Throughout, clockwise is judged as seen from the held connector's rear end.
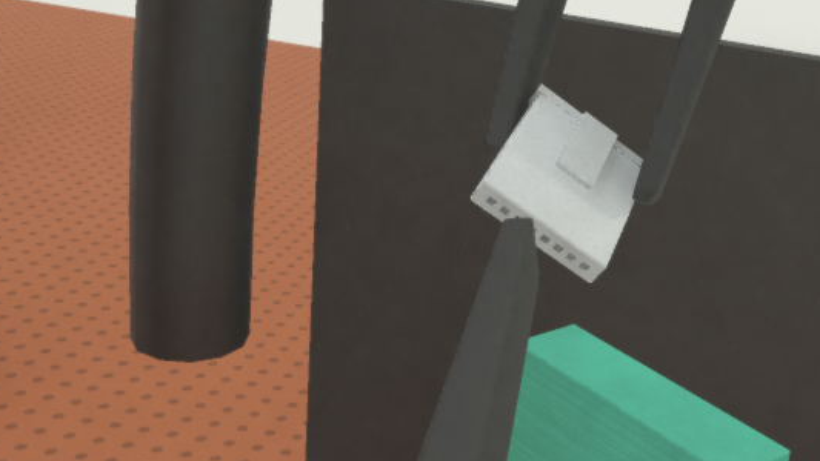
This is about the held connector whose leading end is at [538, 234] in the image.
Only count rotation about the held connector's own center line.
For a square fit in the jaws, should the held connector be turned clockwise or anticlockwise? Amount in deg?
25 degrees clockwise
